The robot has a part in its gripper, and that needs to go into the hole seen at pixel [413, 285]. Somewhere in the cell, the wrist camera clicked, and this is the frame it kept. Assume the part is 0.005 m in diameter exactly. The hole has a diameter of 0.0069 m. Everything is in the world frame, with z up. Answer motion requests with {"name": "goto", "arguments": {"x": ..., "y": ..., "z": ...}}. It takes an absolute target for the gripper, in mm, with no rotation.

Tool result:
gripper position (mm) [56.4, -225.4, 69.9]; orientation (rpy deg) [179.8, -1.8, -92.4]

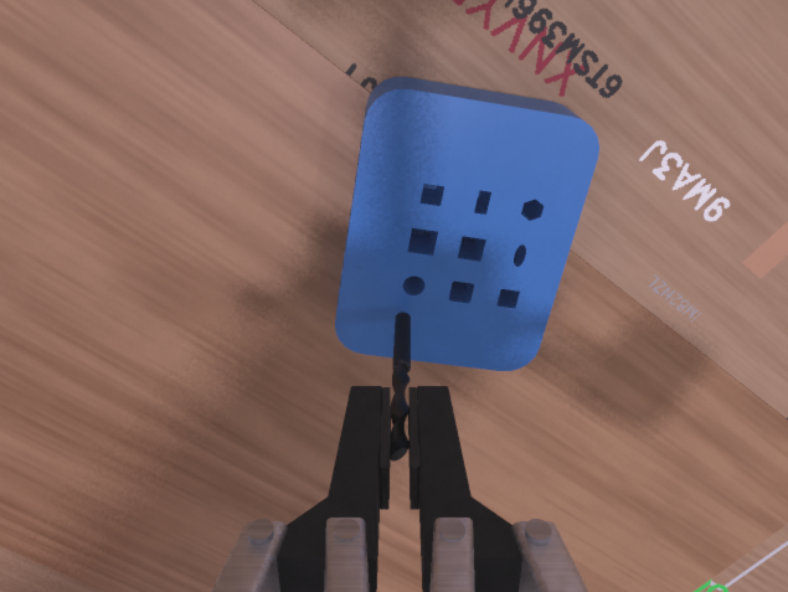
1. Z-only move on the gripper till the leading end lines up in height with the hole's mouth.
{"name": "goto", "arguments": {"x": 56.4, "y": -225.4, "z": 66.4}}
